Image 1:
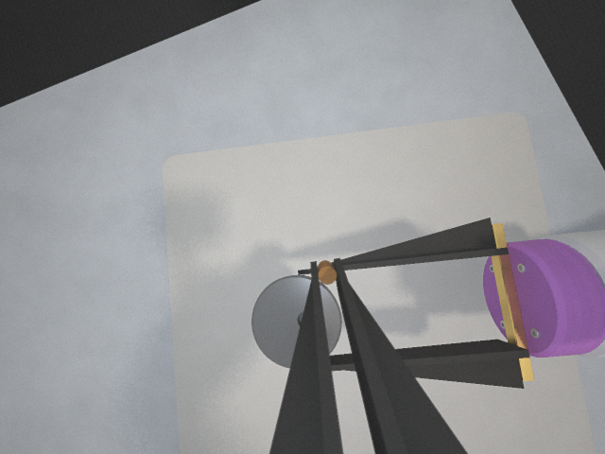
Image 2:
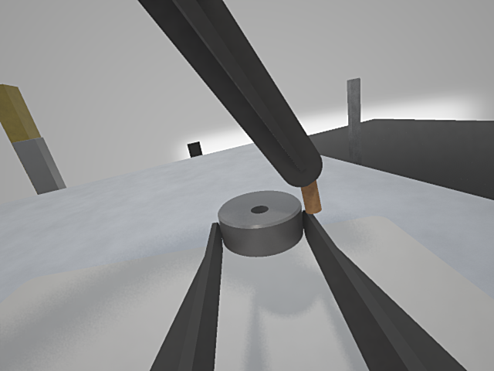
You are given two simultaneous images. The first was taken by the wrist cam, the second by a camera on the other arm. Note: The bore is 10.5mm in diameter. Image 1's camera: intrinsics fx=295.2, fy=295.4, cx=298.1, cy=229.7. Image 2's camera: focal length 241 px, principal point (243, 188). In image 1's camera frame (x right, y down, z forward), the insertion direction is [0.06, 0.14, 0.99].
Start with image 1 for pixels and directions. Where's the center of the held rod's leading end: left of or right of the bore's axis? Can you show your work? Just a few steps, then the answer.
Tip at (325, 267), bore at (306, 320)
Gap along the axis ≈ 1.4 mm
Pushed straight in, it lands at (325, 267)
Its miss has a component of 18.7 px right
Scale that way ≈ 1.81 px/mm
Offset = 18.7 / 1.81 = 10.3 mm
Answer: Right
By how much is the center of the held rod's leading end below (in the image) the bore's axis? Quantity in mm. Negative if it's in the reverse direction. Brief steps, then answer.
Tip at (325, 267), bore at (306, 320)
Gap along the axis ≈ 1.4 mm
Pushed straight in, it lands at (325, 267)
Its miss has a component of 52.6 px up in the image
Scale that way ≈ 1.84 px/mm
Offset = 52.6 / 1.84 = 28.6 mm
Answer: -28.6
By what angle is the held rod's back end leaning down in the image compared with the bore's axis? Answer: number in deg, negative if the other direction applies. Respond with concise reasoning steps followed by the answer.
Tip at (325, 267)
30 mm back along its center line: (327, 275)
If it were straight, that would be at (326, 266)
The difference has a component of 8.5 px down in the image
At about 2.22 px/mm, that's 8.5 / 2.22 = 3.8 mm
Its back end leans asin(3.8 / 30) = 7° that way, so its tip points up in the image
Answer: +7
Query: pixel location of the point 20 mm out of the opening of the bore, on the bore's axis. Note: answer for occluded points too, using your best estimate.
(305, 326)
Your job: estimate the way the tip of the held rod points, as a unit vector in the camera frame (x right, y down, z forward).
[0.06, 0.02, 1.00]
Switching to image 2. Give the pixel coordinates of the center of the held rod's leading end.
(313, 210)
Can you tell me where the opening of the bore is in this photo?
(259, 209)
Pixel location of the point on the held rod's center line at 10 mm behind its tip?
(310, 192)
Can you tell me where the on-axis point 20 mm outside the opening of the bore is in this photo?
(255, 176)
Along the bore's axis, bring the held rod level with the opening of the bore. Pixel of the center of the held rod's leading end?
(313, 212)
